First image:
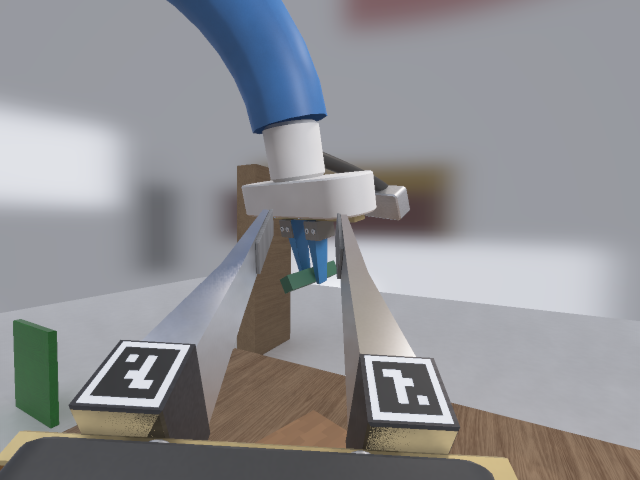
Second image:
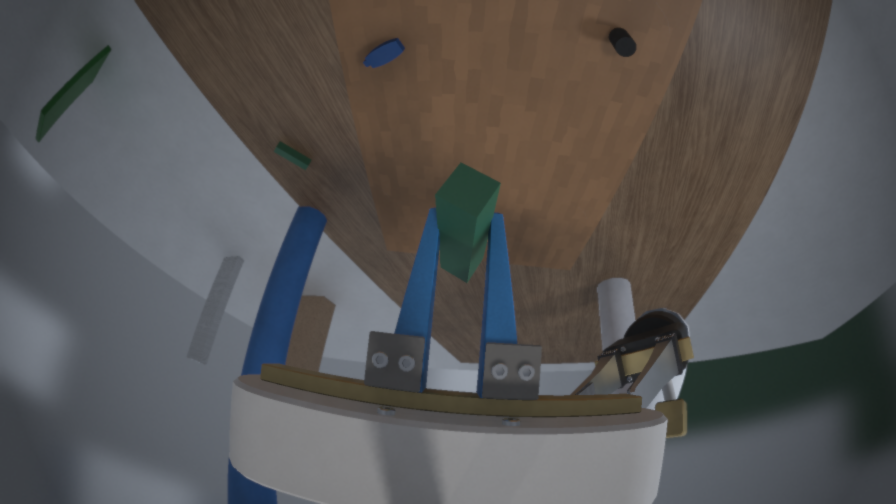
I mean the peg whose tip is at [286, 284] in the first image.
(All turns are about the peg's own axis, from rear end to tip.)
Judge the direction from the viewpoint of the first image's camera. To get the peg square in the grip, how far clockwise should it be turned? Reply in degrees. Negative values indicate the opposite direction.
27.5
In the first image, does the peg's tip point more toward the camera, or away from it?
toward
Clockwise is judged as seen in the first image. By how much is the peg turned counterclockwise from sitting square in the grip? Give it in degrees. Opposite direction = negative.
27.5
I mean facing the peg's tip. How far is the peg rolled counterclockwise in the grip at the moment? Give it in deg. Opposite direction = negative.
27.5
